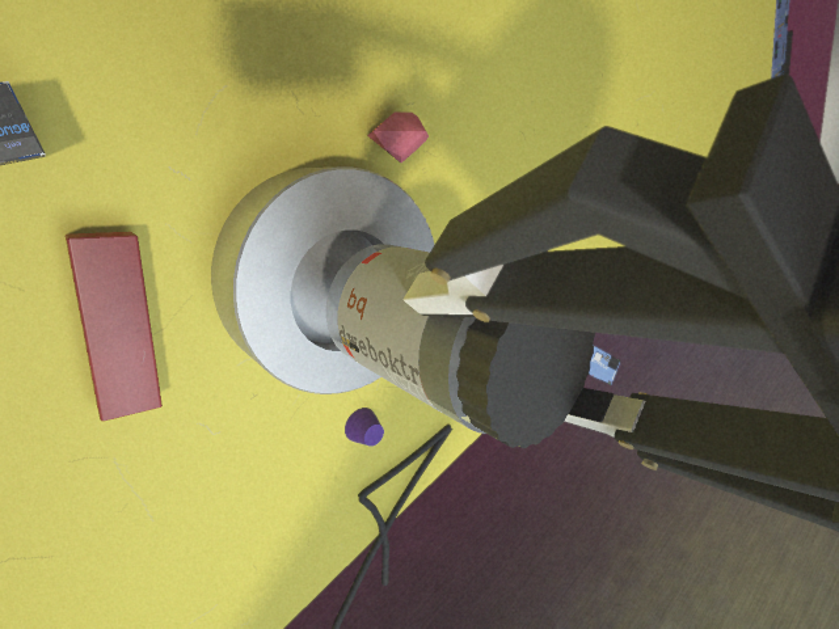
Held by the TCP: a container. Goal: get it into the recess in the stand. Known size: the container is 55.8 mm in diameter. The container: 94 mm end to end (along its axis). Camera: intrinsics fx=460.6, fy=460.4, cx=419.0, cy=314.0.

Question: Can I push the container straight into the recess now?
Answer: Yes. It's lined up and straight, so slide it straight in.
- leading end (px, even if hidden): [378, 304]
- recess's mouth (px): [349, 292]
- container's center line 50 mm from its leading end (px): [451, 331]
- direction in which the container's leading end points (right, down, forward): [-0.62, -0.23, 0.75]
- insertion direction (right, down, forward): [-0.62, -0.23, 0.75]
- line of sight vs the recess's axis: 32 degrees
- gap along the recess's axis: 25.7 mm
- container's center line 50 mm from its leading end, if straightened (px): [450, 332]
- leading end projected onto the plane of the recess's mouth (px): [350, 293]
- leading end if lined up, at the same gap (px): [377, 303]
